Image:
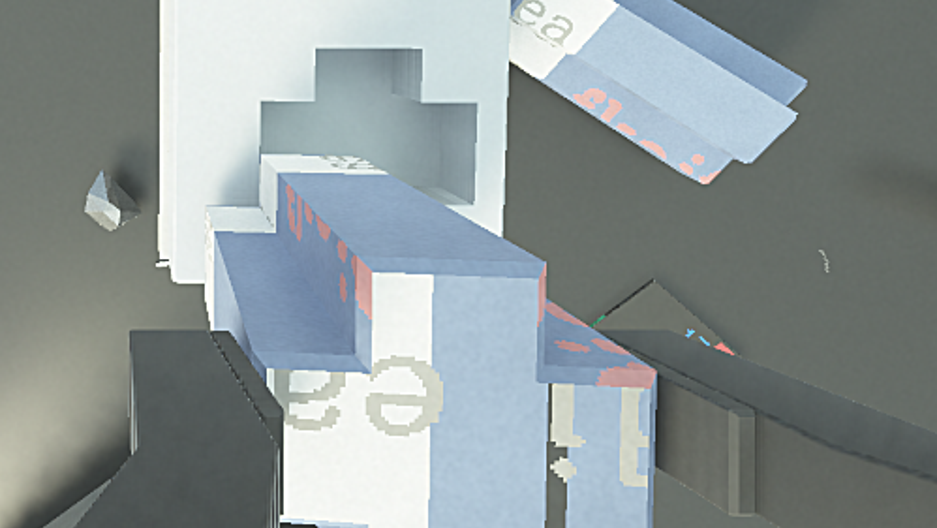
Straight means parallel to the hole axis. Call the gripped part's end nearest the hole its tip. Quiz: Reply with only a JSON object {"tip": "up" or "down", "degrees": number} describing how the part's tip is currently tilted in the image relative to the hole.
{"tip": "down", "degrees": 2}
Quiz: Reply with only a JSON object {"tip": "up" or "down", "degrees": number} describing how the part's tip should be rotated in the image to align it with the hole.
{"tip": "up", "degrees": 2}
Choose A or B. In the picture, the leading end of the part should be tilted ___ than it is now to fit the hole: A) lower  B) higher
B
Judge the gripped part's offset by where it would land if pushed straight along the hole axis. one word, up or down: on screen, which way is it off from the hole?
down
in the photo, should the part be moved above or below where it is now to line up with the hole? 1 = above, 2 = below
1
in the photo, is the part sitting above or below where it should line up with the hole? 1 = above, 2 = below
2
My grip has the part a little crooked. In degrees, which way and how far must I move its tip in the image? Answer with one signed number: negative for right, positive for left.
2°
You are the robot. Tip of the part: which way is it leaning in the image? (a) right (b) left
a
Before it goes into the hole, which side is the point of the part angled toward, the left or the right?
It's angled toward the right.
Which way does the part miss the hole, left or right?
left
